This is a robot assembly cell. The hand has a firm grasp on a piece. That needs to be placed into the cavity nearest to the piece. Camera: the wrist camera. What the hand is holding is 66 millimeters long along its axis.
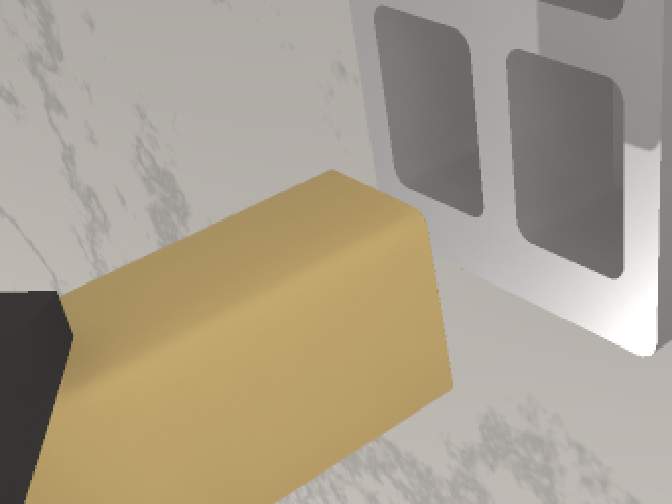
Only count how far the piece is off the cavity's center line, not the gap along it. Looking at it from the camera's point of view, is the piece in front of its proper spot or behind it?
behind

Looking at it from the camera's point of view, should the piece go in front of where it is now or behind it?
front

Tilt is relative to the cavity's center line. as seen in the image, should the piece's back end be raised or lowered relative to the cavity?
it should be raised.

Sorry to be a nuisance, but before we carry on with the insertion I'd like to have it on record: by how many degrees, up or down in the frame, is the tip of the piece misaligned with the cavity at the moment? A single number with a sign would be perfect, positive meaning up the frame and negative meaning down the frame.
+1.5°

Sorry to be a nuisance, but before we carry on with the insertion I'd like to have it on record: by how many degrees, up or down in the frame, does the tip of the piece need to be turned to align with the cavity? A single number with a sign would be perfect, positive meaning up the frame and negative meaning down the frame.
-1.5°

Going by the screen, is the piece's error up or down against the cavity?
The error is down on the screen.
